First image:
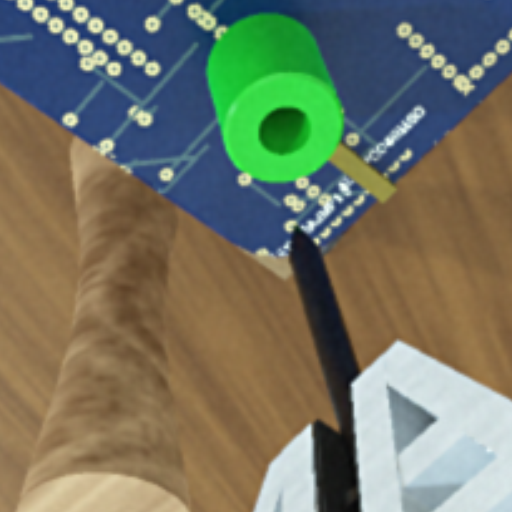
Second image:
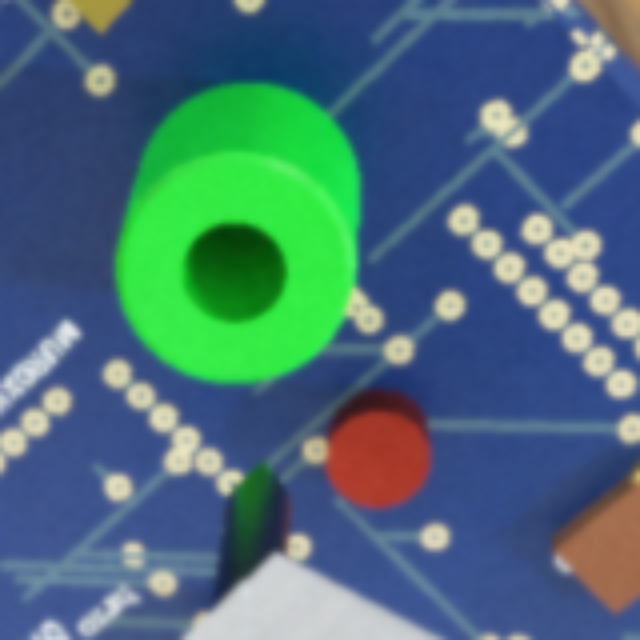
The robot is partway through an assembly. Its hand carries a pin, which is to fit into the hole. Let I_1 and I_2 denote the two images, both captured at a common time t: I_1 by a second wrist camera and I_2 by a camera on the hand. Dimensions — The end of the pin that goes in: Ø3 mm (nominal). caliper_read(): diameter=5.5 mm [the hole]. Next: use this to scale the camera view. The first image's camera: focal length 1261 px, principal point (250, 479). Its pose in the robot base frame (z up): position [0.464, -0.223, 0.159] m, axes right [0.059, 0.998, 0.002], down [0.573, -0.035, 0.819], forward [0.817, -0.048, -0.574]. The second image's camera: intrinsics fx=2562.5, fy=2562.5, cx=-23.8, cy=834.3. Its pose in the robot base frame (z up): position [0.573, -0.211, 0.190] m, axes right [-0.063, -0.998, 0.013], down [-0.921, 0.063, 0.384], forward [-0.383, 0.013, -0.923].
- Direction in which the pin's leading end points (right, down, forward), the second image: [0.14, -0.52, 0.84]
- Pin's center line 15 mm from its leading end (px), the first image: (329, 332)
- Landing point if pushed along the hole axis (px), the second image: (280, 314)
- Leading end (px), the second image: (263, 466)
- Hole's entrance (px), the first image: (284, 131)

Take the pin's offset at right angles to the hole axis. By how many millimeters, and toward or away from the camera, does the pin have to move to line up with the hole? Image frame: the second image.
1.9 mm toward the camera.

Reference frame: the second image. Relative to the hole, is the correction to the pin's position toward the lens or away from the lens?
Toward the lens
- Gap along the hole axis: 19.7 mm

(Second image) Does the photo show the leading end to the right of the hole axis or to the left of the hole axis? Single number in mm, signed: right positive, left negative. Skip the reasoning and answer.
2.7

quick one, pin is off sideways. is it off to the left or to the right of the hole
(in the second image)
to the right
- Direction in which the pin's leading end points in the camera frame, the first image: [-0.15, -0.71, 0.69]
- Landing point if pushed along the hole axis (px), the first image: (260, 114)
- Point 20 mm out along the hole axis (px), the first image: (323, 245)
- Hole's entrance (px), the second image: (234, 273)
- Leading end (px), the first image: (295, 226)
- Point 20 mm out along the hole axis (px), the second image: (209, 422)

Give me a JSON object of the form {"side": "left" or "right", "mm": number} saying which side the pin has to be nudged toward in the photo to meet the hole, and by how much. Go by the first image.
{"side": "right", "mm": 1.8}
